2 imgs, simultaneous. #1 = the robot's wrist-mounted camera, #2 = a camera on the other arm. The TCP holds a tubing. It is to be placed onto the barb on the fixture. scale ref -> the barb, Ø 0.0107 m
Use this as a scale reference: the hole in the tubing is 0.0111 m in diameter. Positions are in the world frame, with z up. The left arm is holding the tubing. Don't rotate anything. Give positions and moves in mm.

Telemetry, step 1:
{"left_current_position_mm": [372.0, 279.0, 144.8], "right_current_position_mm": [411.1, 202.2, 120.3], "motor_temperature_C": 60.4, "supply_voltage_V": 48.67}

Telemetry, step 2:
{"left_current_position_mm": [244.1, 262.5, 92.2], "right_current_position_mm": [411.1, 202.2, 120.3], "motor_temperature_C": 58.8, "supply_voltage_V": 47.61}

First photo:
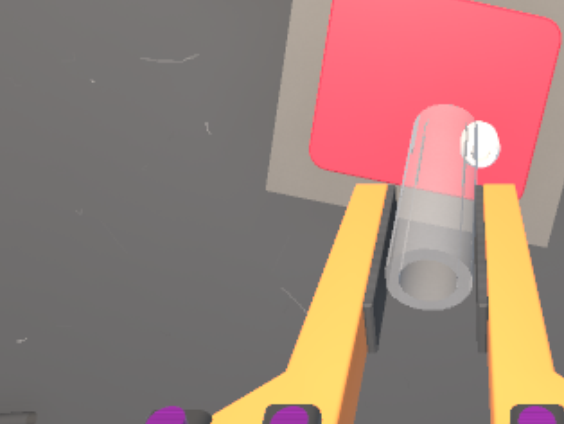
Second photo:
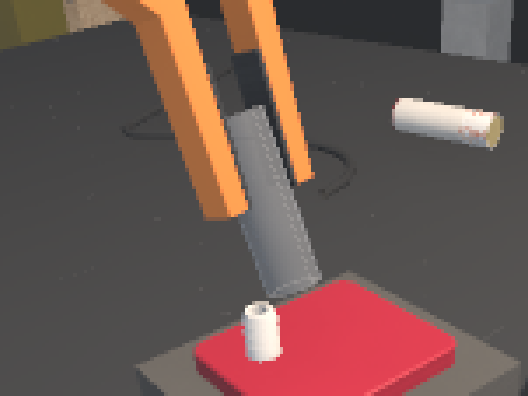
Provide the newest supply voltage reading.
47.61 V
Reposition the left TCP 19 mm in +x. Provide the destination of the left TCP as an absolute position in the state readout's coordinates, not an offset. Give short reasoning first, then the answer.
Now at [244.1, 262.5, 92.2]
Move by [19.0, 0.0, 0.0]
x: 244.1 + 19.0 = 263.1
y: 262.5 + 0.0 = 262.5
z: 92.2 + 0.0 = 92.2
Answer: [263.1, 262.5, 92.2]
